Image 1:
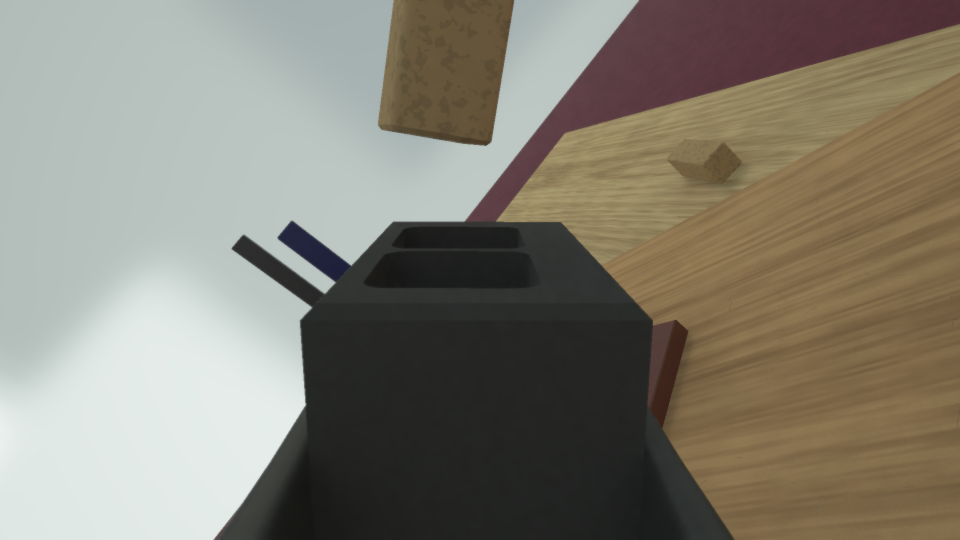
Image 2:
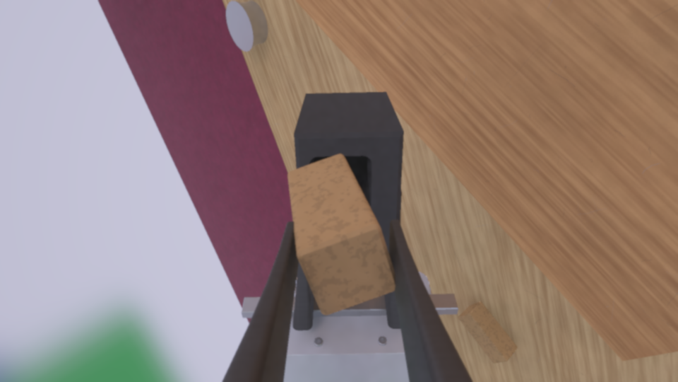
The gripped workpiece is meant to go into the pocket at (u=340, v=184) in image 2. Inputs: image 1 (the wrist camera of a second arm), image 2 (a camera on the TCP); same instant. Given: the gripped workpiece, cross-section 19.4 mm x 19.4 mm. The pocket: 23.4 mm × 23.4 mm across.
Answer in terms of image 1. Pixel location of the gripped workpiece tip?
(431,137)
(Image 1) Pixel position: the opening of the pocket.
(459,236)
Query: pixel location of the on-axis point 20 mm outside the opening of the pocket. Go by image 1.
(459,127)
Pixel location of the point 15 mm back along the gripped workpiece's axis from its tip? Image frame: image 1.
(442,58)
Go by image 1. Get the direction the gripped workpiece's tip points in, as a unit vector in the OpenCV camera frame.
[-0.16, 0.97, 0.17]
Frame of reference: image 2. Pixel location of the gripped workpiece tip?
(323,187)
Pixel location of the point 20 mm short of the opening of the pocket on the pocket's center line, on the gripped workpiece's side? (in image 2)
(341,210)
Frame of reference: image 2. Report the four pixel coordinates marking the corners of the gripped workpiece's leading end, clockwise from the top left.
(289,173), (340,154), (356,200), (307,218)
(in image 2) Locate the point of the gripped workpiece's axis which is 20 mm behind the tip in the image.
(332,214)
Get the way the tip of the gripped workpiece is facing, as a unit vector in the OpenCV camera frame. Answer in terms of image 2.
[-0.16, -0.39, 0.91]
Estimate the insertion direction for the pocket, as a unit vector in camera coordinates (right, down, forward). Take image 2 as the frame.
[0.00, -0.44, 0.90]
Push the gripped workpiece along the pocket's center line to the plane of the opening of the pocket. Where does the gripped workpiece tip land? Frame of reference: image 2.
(325,165)
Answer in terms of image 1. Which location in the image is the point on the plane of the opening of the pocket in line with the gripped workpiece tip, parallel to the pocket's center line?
(432,229)
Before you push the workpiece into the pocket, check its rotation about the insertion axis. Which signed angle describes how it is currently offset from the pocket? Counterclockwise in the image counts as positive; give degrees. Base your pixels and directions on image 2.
+16°
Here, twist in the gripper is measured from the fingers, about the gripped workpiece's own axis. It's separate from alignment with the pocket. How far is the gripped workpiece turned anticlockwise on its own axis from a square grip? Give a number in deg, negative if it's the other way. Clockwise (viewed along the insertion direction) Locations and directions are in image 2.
16
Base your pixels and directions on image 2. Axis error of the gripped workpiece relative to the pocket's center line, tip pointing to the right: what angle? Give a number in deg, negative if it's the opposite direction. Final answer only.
-9
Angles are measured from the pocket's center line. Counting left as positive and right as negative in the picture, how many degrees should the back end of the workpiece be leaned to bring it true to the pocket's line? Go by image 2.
9°
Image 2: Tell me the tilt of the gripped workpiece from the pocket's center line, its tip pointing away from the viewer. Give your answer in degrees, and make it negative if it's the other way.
3
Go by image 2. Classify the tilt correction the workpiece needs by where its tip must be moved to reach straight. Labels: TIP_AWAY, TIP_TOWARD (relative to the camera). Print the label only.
TIP_TOWARD
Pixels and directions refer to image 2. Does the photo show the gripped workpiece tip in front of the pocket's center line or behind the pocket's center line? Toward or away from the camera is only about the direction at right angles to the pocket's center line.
In front
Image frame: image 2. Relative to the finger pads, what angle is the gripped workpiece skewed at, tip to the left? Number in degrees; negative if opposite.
9
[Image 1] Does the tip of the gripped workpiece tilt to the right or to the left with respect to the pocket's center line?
Left
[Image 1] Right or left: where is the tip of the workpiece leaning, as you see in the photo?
left
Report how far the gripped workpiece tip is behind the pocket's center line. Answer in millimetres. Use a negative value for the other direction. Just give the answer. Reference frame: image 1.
8.3
